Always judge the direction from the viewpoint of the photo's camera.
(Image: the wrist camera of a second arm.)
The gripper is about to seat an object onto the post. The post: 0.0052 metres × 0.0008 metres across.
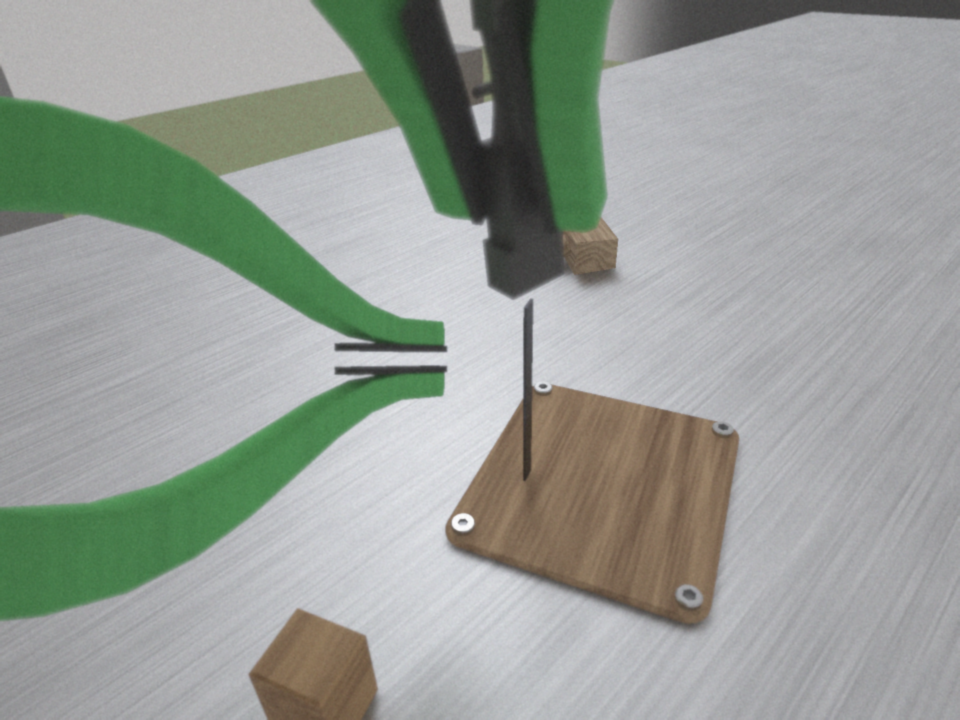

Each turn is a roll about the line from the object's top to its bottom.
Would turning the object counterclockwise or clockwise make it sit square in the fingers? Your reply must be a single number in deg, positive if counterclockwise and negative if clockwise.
29
